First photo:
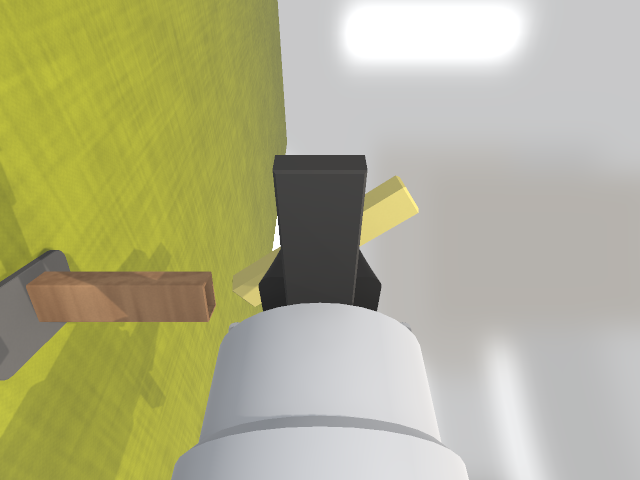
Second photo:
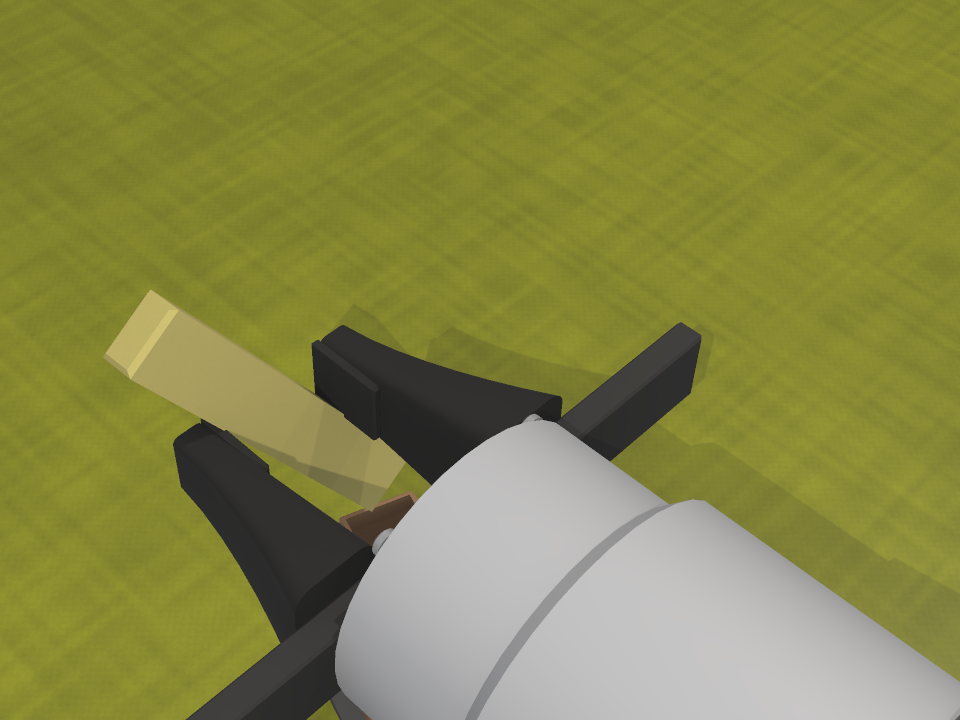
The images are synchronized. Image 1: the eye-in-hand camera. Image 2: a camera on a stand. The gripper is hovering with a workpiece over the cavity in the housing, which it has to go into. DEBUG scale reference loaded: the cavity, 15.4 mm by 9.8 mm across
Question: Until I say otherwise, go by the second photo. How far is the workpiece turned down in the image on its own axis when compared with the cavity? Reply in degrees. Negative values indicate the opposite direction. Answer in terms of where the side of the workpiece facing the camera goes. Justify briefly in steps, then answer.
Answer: Across its tip, its midline runs from (363, 499) to (396, 451)
Matched to the cavity, that would run from (358, 493) to (401, 457)
So it's rolled about 19° up in the image
Answer: -19
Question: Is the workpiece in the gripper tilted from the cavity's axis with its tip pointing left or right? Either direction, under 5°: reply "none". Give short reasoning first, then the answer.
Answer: Tip at (380, 475)
50 mm back along its center line: (241, 393)
If it were straight, that would be at (375, 308)
The difference has a component of 135.8 px left
At about 5.41 px/mm, that's 135.8 / 5.41 = 25.1 mm
Its rear end leans asin(25.1 / 50) = 30° that way, so its tip points right
Answer: Right
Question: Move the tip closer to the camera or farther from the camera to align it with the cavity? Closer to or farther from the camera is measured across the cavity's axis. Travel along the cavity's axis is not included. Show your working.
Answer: The second photo: tip at (380, 475), cavity at (387, 523)
The first photo: tip at (242, 292), cavity at (210, 296)
Let g be the gap along the axis, d the offset away from the second photo's camera, and s the offset to the right in the second photo
s ≈ -1.2 mm
In the second photo it looks 10.0 mm out along the axis: 0.6 g + 0.8 d = 10.0
In the first photo it looks 13.1 mm out along the axis: 0.96 g + 0.28 d + 0.05 s = 13.1
Solving: g = 12.9 mm, d = 2.8 mm
Answer: Closer
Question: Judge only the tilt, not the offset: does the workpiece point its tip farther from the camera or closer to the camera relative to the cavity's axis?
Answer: Farther
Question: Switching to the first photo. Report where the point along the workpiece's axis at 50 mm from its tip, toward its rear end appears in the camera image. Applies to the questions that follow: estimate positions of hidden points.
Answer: (341, 233)
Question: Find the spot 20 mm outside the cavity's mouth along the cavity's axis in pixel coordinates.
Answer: (258, 296)
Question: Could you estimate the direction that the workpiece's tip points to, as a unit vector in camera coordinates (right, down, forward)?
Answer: [-0.83, 0.50, 0.26]
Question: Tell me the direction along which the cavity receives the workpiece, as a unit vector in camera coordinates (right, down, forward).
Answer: [-1.00, 0.00, 0.00]
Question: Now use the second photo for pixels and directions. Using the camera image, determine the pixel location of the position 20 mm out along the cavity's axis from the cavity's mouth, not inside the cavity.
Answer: (385, 464)
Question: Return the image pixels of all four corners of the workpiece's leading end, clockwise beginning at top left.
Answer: (386, 444), (406, 459), (373, 507), (353, 492)
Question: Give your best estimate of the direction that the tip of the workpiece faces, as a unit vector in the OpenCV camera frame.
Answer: [0.46, 0.37, 0.81]
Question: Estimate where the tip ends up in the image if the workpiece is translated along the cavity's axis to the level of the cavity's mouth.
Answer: (381, 512)
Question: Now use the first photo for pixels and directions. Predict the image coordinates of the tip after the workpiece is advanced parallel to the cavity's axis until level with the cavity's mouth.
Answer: (212, 292)
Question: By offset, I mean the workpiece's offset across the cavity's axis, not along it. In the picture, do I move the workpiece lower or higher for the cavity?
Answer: Move it lower in the picture.
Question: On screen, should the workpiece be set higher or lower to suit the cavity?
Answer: lower
